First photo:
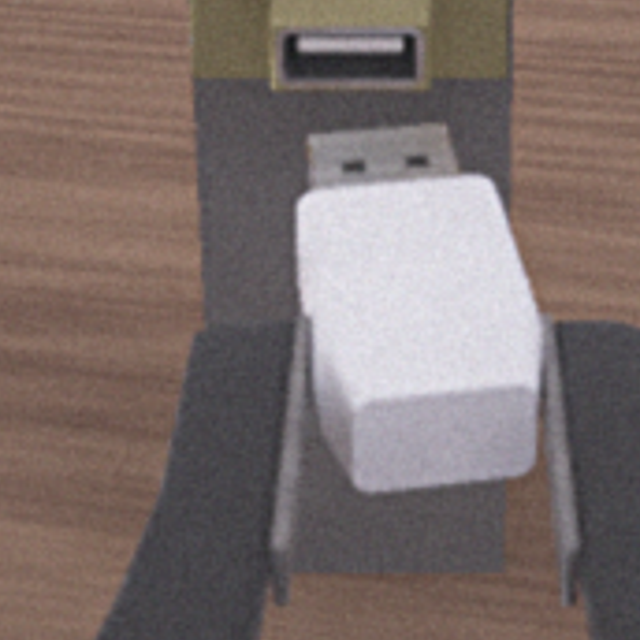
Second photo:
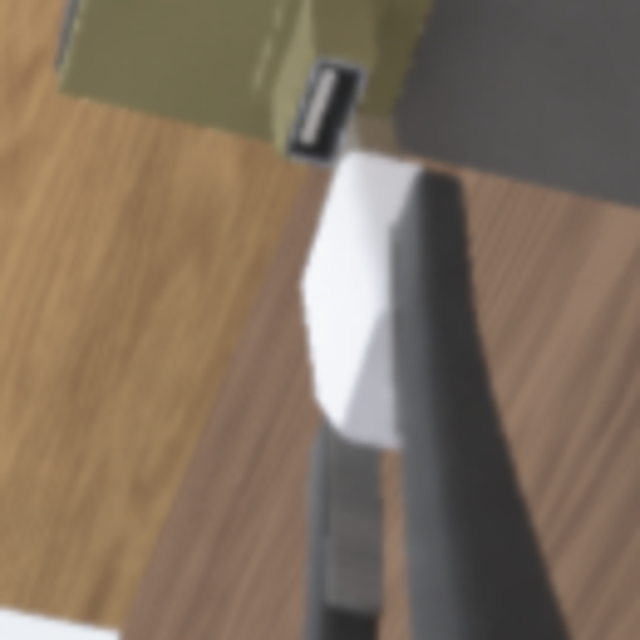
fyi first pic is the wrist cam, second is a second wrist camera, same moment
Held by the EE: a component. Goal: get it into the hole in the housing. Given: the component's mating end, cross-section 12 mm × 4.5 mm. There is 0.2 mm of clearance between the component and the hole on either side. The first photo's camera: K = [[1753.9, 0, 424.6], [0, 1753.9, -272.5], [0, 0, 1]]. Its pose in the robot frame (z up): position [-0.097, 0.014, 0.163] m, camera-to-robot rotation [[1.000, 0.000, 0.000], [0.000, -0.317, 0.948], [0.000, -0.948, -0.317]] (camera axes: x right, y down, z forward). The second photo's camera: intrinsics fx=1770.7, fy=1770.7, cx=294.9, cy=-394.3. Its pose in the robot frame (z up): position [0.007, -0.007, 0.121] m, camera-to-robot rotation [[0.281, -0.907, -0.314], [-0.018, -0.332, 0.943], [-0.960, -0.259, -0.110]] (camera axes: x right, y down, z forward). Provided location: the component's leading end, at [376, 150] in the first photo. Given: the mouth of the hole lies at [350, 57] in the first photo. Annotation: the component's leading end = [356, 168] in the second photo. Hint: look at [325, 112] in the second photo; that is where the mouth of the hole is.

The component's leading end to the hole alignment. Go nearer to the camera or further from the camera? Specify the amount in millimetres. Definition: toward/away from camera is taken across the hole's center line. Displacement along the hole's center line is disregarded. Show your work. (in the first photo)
The first photo: tip at [376, 150], hole at [350, 57]
The second photo: tip at [356, 168], hole at [325, 112]
Let g be the gap along the axis, d the offset away from the first photo's camera, and s the offset to the right in the first photo
s ≈ 2.9 mm
In the first photo it looks 7.7 mm out along the axis: 0.49 g + 0.87 d - 0.02 s = 7.7
In the second photo it looks 2.9 mm across the axis (right is positive): 0.92 d + 0.4 s = 2.9
Solving: g = 12.5 mm, d = 1.9 mm
=> Nearer, 1.9 mm

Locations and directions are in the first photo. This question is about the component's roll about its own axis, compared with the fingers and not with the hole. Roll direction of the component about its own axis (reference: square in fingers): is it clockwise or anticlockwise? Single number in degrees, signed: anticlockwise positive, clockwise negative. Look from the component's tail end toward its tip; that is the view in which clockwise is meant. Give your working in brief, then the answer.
Across its tip, its midline runs from [307, 156] to [444, 144]
Square in the fingers, that would run from [307, 156] to [444, 144]
So it's rolled about 0°
=> 0

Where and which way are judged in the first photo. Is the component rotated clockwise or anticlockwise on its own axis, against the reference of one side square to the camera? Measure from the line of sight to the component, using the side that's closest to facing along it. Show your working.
Across its tip, its midline runs from [307, 156] to [444, 144]
Square to the camera, that would run from [309, 167] to [443, 133]
So it's rolled about 11° clockwise
=> Clockwise

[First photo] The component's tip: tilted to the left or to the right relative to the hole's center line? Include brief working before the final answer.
Tip at [376, 150]
30 mm back along its center line: [432, 382]
If it were straight, that would be at [365, 382]
The difference has a component of 66.6 px to the right
At about 14.17 px/mm, that's 66.6 / 14.17 = 4.7 mm
Its tail end leans asin(4.7 / 30) = 9° that way, so its tip points to the left
=> Left

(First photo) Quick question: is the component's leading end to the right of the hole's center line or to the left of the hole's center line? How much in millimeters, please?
Right, 2.9 mm

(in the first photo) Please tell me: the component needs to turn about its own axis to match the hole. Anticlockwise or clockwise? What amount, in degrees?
0 degrees
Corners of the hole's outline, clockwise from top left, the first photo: [282, 33], [416, 33], [417, 80], [284, 80]
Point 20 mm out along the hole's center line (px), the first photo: [340, 177]
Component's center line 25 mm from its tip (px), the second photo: [385, 307]
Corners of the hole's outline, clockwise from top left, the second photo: [320, 61], [363, 71], [330, 163], [288, 153]
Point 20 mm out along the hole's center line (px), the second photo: [332, 233]
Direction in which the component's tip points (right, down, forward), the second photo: [-0.07, -0.19, 0.98]
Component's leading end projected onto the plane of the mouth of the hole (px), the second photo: [351, 96]
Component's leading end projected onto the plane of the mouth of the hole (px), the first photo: [380, 77]
